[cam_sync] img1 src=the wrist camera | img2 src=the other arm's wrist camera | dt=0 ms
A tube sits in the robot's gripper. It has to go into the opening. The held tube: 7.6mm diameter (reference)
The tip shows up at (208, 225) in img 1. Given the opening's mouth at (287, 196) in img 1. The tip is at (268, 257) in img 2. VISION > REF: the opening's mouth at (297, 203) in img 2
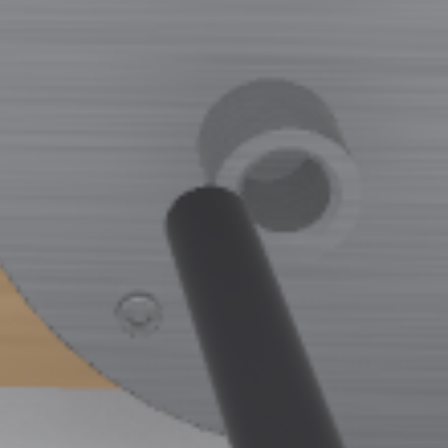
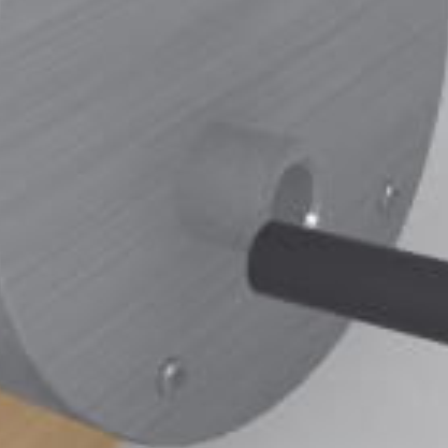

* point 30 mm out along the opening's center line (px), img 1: (357, 389)
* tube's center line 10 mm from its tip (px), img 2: (355, 279)
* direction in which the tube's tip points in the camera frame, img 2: [-0.86, -0.21, 0.46]
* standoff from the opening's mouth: 1.1 mm
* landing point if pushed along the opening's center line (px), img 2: (259, 254)
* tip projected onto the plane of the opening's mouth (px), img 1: (206, 219)
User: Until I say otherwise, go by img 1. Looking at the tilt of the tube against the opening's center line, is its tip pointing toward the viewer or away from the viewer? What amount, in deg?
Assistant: 1° toward
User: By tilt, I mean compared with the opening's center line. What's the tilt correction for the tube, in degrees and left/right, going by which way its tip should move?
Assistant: 2° right
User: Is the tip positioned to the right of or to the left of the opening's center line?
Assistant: left
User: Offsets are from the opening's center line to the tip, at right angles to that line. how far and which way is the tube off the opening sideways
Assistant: 7.3 mm left
